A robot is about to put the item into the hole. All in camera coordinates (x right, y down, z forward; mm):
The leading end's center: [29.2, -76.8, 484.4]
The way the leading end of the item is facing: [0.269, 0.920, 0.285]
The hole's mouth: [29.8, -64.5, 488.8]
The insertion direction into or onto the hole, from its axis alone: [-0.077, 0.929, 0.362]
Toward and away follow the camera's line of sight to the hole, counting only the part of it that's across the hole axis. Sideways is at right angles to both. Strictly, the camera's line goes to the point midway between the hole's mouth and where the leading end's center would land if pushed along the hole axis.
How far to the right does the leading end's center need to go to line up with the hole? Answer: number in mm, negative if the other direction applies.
1.7
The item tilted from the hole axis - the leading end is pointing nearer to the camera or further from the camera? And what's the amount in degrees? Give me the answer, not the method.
3° nearer
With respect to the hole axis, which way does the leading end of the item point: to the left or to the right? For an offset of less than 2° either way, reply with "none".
right
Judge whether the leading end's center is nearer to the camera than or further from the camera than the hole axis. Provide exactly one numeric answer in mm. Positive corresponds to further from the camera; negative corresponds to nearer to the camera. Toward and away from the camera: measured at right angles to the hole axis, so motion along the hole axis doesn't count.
0.2
